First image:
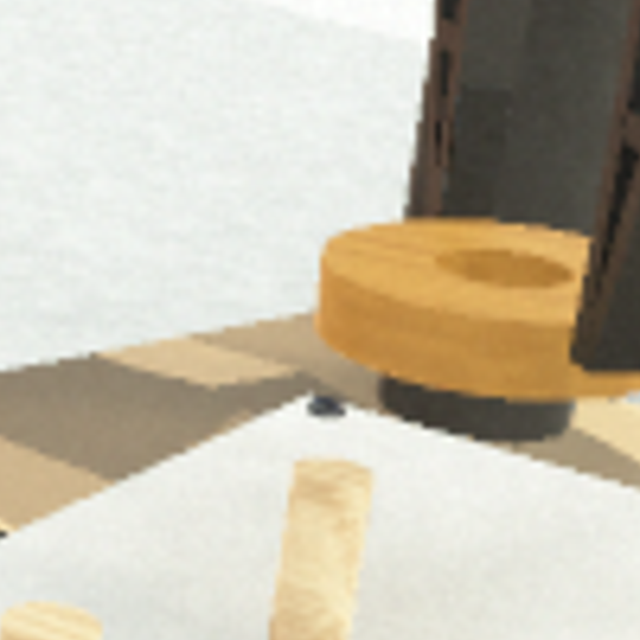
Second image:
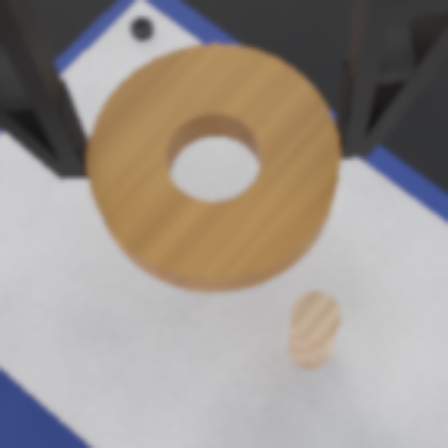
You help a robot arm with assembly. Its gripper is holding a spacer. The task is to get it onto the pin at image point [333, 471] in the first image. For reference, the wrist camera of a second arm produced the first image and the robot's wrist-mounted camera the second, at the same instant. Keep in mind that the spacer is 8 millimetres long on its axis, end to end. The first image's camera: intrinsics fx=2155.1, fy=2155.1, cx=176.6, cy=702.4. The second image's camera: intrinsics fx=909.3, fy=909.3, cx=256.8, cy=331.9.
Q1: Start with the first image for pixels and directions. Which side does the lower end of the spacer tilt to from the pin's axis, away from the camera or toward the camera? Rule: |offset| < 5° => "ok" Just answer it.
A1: ok
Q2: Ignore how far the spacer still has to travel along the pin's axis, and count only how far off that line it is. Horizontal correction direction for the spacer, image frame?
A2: left
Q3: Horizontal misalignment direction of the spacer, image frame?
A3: right
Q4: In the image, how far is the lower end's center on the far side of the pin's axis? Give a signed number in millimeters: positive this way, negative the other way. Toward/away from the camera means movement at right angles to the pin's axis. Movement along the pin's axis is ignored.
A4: 21.4
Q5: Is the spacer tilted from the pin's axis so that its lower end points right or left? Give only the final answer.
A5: Right
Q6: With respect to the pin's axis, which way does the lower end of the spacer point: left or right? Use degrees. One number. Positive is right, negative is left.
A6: 2
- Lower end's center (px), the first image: (494, 341)
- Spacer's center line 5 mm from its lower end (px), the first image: (501, 295)
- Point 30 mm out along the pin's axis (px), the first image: (379, 168)
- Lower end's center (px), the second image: (215, 178)
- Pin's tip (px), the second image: (316, 315)
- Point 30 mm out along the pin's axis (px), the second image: (329, 244)
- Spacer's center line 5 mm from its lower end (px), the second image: (214, 164)
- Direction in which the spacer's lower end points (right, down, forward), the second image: [0.00, 0.25, 0.97]
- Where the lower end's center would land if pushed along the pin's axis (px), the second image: (218, 203)
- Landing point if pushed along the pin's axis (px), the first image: (479, 426)
